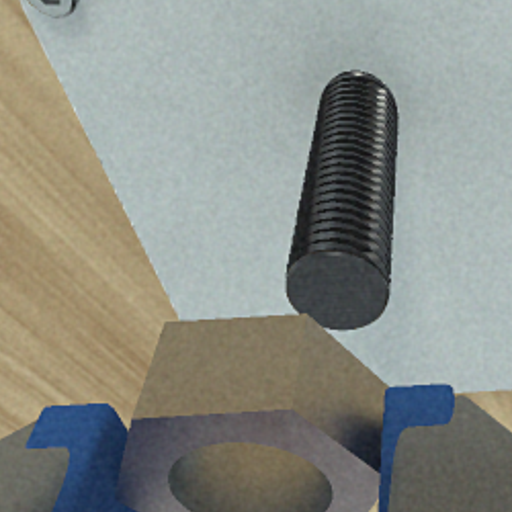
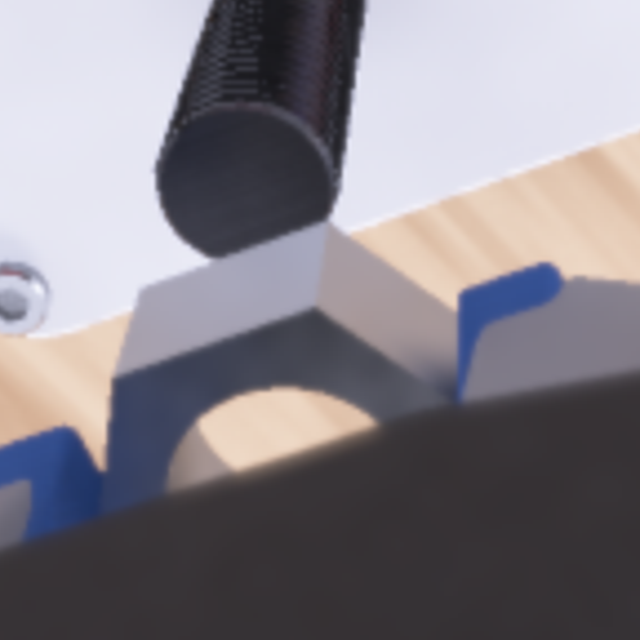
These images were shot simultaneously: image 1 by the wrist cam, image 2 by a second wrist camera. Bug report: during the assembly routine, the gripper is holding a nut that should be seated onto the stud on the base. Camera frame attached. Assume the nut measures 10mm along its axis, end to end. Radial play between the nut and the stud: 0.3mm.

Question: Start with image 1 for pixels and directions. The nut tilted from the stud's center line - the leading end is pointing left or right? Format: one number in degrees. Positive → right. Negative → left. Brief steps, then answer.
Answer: Leading end at (270, 396)
10 mm back along its center line: (253, 488)
If it were straight, that would be at (253, 488)
The difference has a component of 0.0 px right
At about 13.06 px/mm, that's 0.0 / 13.06 = 0.0 mm
Its back end leans asin(0.0 / 10) = 0° that way
Final answer: 0

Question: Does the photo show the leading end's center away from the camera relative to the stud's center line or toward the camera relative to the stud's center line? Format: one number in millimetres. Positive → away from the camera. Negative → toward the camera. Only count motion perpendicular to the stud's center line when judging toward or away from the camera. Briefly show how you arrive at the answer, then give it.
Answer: Image 1: leading end at (270, 396), stud at (337, 295)
Image 2: leading end at (304, 396), stud at (245, 189)
Let g be the gap along the axis, d the offset away from image 1's camera, and s the offset to the right in image 1
s ≈ -4.9 mm
In image 1 it looks 9.8 mm out along the axis: 0.65 g + 0.76 d + 0.04 s = 9.8
In image 2 it looks 10.4 mm out along the axis: 0.42 g - 0.86 d + 0.27 s = 10.4
Solving: g = 19.9 mm, d = -3.9 mm
Final answer: -3.9

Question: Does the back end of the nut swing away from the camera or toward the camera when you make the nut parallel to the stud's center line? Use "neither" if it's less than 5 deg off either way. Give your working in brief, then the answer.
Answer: Leading end at (270, 396)
10 mm back along its center line: (253, 488)
If it were straight, that would be at (253, 488)
The difference has a component of 0.0 px toward the camera
At about 6.83 px/mm, that's 0.0 / 6.83 = 0.0 mm
Its back end leans asin(0.0 / 10) = 0° that way
Final answer: neither
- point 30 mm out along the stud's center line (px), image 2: (186, 433)
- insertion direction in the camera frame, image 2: [0.02, -0.44, 0.90]
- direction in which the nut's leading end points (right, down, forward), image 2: [0.02, -0.44, 0.90]
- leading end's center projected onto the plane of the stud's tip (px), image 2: (327, 241)
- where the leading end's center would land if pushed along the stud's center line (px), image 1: (295, 258)

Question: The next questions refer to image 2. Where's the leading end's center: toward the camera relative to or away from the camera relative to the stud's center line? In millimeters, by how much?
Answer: away, 2.6 mm
